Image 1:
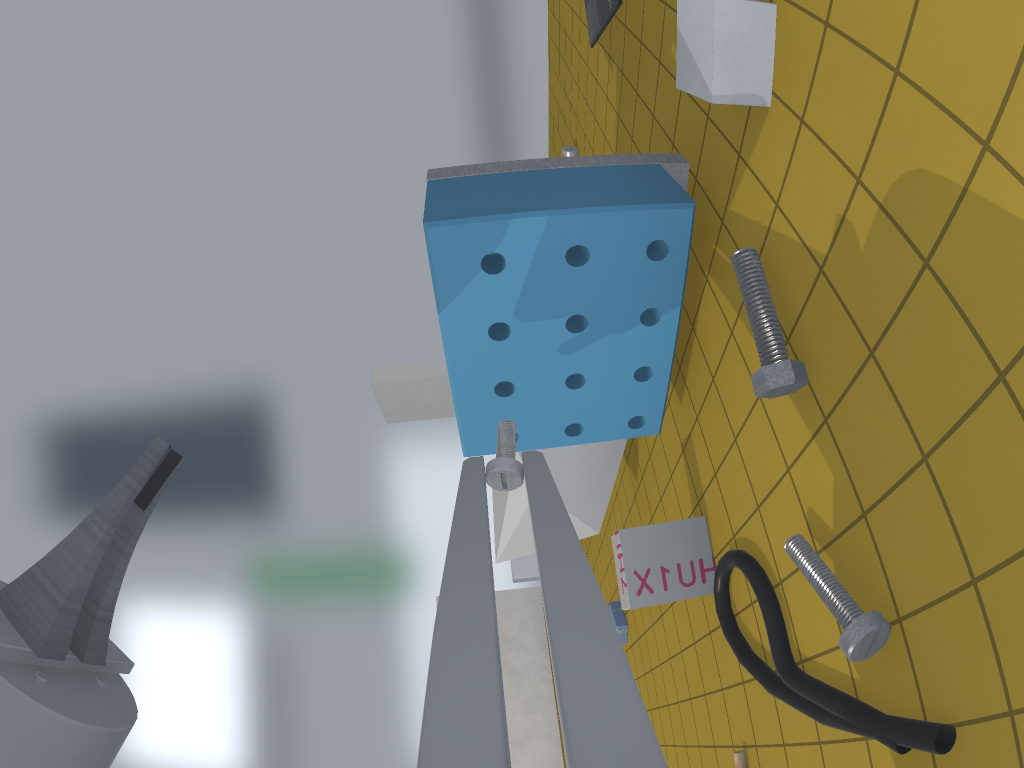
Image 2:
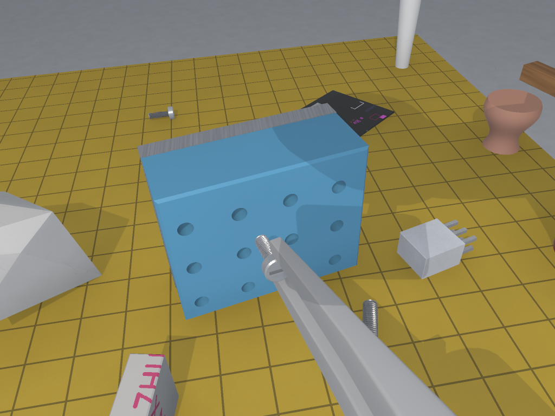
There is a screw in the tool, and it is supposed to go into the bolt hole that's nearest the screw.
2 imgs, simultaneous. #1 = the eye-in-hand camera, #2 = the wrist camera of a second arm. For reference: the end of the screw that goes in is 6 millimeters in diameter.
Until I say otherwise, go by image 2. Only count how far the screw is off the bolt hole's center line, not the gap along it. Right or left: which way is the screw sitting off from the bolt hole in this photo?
right
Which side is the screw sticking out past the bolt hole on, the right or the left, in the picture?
right
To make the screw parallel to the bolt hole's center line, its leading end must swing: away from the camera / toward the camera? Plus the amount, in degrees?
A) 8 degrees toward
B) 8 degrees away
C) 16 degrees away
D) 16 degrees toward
A
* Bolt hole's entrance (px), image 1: [504, 389]
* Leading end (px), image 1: [507, 425]
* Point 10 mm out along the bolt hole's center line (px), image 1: [507, 409]
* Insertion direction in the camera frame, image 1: [-0.09, -0.66, 0.74]
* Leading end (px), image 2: [261, 240]
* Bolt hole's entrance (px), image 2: [239, 214]
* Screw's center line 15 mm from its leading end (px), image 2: [272, 260]
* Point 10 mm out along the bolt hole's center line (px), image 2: [246, 228]
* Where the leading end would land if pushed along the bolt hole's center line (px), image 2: [246, 211]
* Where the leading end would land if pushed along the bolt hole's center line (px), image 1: [502, 382]
